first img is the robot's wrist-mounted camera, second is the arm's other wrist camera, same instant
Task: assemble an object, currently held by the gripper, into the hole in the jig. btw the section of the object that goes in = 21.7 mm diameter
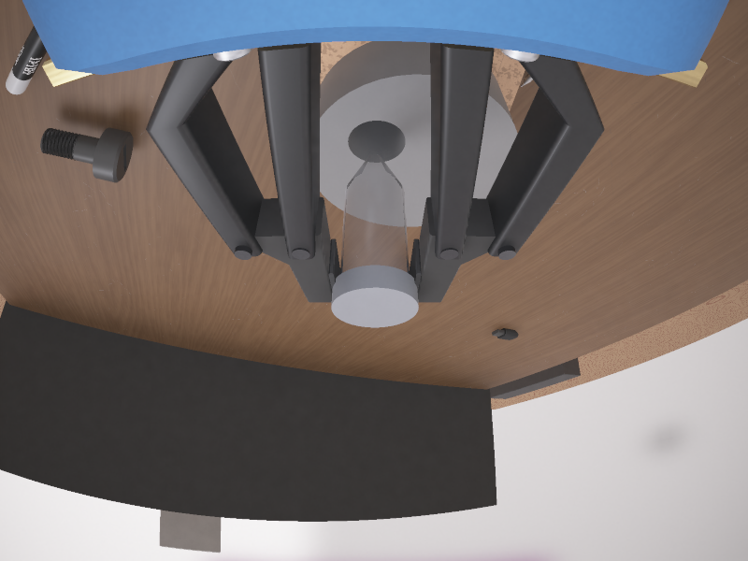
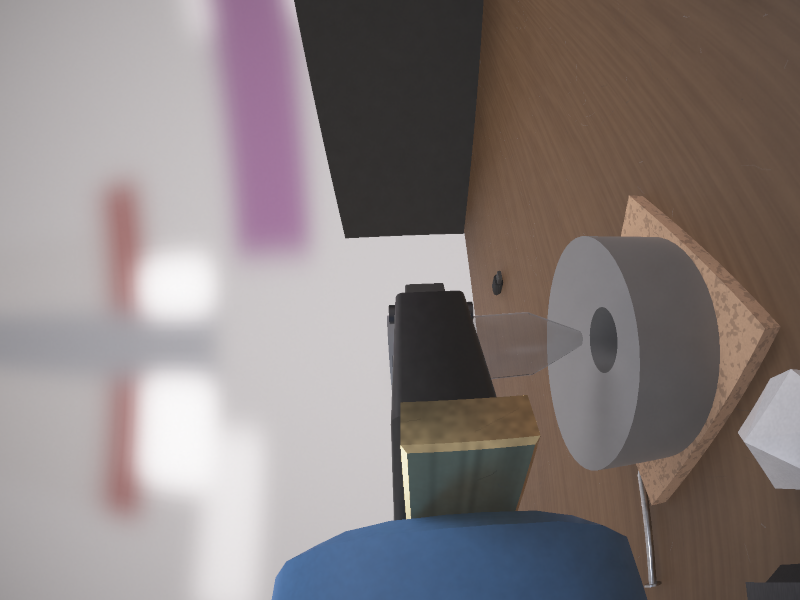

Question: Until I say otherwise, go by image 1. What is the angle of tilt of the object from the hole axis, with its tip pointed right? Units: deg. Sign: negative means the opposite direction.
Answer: 0
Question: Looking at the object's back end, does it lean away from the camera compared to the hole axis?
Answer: No
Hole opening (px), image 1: (376, 142)
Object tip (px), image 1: (374, 158)
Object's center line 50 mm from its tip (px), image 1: (374, 262)
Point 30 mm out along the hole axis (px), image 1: (377, 197)
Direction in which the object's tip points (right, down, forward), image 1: [0.00, -0.85, 0.52]
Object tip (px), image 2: (579, 338)
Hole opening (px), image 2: (602, 340)
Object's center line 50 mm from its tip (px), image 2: (440, 351)
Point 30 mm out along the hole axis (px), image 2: (524, 345)
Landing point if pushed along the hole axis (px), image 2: (602, 336)
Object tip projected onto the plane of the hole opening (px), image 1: (374, 143)
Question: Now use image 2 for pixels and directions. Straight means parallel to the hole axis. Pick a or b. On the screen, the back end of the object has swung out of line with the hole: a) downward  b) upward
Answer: a
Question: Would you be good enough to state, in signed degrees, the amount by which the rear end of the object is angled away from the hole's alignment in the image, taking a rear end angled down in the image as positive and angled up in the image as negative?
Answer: +2°
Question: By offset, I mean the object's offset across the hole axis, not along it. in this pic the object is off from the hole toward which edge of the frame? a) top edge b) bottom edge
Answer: a
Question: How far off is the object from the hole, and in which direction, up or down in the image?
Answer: 1.2 mm up
